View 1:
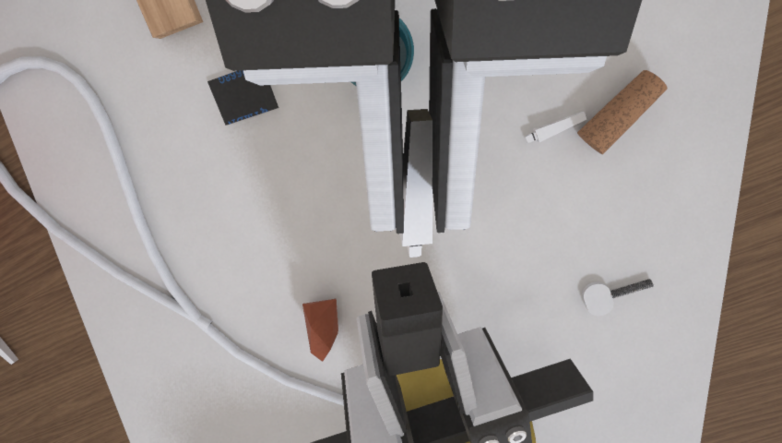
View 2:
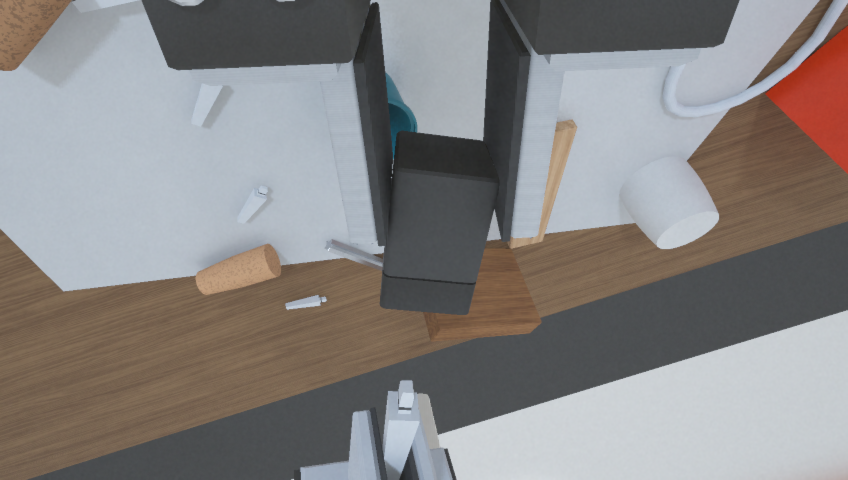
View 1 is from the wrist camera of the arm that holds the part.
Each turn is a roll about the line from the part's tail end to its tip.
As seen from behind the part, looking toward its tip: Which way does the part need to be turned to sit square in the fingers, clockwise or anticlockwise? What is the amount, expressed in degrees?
Clockwise, 9°
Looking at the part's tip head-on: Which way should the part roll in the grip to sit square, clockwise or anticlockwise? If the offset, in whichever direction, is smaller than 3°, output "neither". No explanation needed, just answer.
Anticlockwise
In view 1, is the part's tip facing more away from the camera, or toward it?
Away
